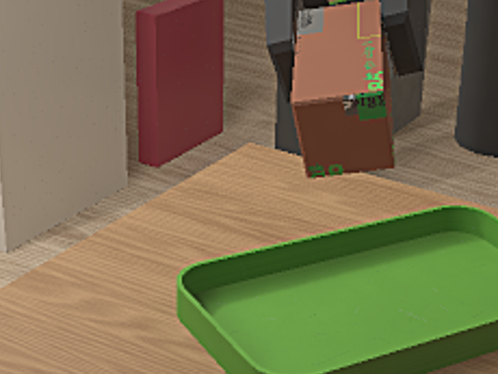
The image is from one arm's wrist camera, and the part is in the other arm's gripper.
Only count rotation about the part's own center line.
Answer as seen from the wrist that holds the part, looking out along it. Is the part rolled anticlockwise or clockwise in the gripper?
anticlockwise

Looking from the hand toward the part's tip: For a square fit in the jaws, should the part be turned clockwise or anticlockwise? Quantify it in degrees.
6° clockwise

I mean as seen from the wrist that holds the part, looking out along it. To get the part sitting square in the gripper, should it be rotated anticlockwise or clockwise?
clockwise
